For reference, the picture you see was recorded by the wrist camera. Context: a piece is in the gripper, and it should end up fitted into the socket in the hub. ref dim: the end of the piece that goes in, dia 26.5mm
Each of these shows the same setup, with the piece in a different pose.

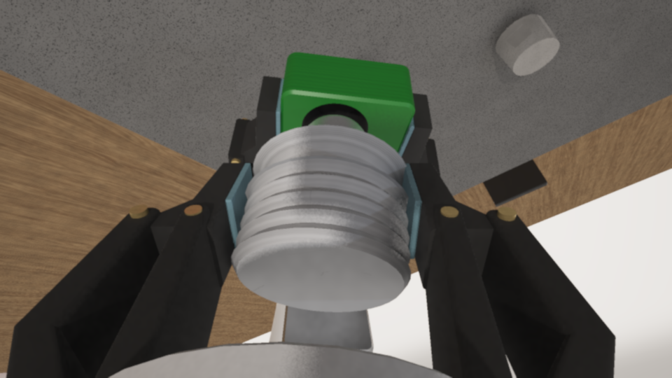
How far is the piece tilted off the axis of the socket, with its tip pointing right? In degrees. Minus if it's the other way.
+3
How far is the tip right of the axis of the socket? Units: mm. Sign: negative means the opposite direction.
+0.3
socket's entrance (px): (335, 128)
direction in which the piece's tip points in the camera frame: [0.07, -0.79, 0.61]

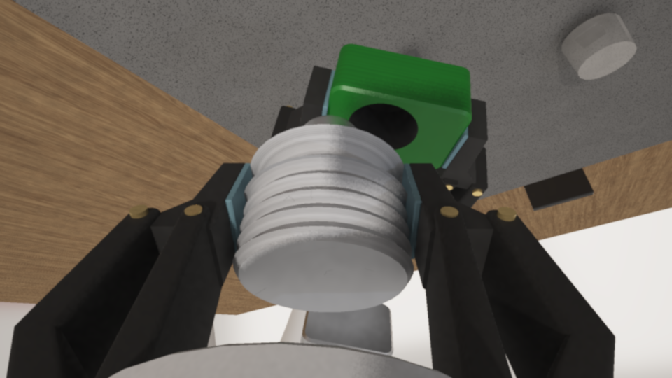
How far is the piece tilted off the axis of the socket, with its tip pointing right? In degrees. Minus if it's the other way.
-8
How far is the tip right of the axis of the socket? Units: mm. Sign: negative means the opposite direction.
-21.3
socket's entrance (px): (382, 128)
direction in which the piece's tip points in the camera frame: [0.02, -0.79, 0.62]

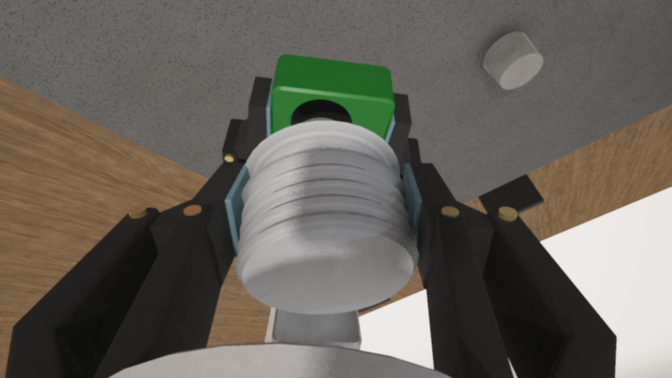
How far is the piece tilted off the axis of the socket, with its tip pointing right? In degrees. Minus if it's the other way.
-5
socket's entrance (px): (321, 124)
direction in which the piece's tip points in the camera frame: [-0.07, -0.74, 0.67]
